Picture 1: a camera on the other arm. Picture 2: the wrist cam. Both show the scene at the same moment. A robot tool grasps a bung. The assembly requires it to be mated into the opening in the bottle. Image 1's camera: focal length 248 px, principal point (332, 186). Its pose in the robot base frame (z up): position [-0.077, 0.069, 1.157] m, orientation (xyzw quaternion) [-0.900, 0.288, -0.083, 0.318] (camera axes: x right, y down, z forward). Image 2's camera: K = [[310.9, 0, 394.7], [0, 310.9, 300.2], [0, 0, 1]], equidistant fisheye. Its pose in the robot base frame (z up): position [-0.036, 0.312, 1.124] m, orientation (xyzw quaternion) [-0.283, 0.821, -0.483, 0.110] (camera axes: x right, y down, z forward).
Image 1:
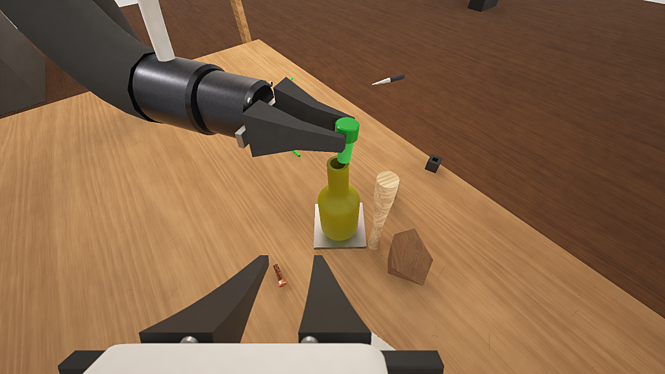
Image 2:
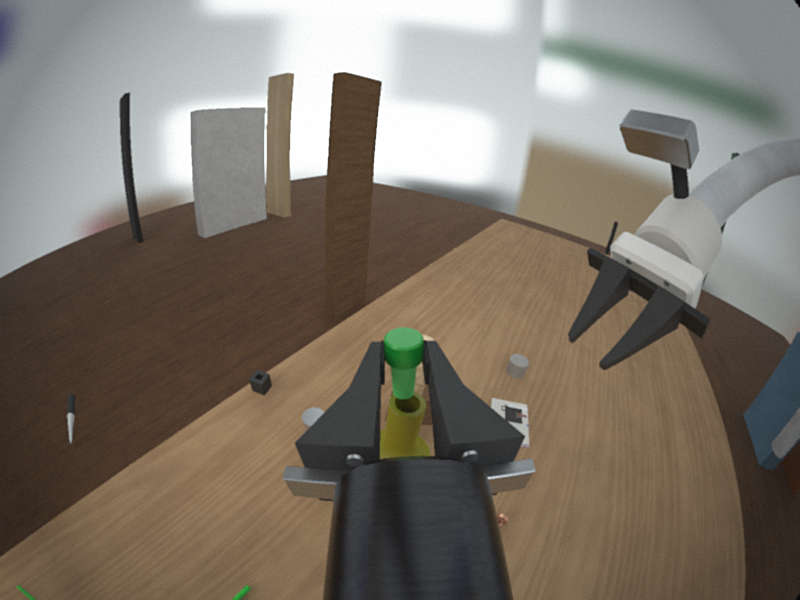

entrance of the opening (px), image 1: (337, 163)
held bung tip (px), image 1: (343, 159)
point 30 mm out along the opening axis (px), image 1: (337, 138)
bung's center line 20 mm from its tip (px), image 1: (345, 141)
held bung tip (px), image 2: (403, 391)
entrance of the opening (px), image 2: (407, 403)
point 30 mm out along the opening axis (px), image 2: (414, 365)
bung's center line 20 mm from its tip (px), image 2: (403, 365)
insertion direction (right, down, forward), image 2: [-0.09, 0.86, 0.51]
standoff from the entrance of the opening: 4 mm
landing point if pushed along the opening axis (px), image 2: (402, 396)
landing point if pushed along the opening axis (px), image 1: (343, 162)
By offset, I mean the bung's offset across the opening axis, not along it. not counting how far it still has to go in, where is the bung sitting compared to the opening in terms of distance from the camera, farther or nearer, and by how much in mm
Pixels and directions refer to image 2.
farther, 5 mm
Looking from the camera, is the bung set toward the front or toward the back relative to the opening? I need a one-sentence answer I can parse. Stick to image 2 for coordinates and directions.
It is set toward the back.
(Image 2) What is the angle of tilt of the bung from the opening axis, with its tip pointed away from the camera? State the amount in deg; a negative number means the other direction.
-1.8
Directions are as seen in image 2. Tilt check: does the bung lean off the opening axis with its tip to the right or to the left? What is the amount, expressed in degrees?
6.3° right
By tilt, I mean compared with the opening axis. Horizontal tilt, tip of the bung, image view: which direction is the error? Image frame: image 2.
Right
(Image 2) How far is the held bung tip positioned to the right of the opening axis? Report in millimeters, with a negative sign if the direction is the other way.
-4
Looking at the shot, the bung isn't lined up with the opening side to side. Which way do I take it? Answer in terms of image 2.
Right
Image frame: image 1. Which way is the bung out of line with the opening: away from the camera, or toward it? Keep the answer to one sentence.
It is out of line away from the camera.
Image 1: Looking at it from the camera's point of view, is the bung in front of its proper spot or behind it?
behind
